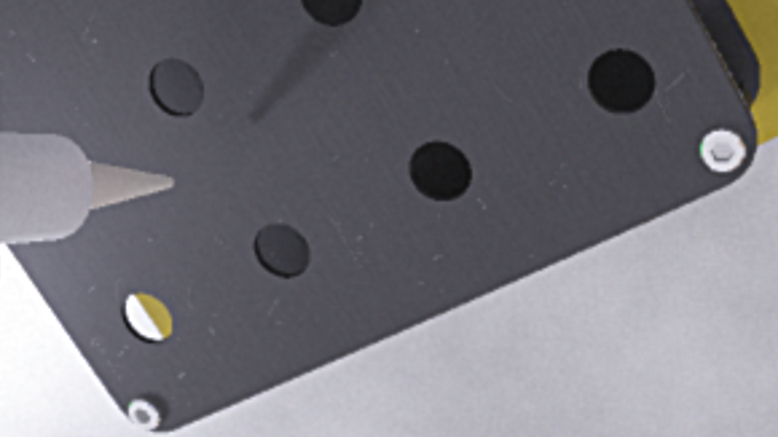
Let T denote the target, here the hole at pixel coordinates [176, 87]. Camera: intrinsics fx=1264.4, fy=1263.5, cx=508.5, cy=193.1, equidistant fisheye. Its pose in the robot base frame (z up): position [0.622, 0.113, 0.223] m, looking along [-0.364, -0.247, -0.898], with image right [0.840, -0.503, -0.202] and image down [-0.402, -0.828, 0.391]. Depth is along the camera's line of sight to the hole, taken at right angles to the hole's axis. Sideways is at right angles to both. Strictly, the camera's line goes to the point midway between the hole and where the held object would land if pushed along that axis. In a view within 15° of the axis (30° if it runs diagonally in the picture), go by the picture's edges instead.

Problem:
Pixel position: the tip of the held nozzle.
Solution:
(169, 182)
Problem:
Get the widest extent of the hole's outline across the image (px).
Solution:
62 px
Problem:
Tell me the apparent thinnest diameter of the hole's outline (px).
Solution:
52 px
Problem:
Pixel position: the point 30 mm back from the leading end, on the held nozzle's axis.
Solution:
(46, 187)
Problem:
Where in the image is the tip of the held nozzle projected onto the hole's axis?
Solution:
(149, 107)
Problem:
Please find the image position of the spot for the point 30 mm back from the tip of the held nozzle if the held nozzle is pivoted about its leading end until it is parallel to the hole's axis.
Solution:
(68, 273)
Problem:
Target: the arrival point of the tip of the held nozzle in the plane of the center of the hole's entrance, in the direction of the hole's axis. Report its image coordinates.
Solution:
(194, 159)
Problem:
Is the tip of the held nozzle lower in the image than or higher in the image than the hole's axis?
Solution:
lower
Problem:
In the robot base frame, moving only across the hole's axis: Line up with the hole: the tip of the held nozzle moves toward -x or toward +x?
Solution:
+x
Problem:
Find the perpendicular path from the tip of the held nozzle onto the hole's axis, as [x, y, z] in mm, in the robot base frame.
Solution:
[4.2, 10.8, 0.0]
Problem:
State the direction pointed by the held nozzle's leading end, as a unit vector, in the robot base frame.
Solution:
[-0.11, -0.36, -0.93]
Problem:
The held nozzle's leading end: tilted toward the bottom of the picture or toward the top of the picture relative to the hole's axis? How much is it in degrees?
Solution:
down, 20°
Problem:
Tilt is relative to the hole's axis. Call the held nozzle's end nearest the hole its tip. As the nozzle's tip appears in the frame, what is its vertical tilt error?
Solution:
Tip tilted down
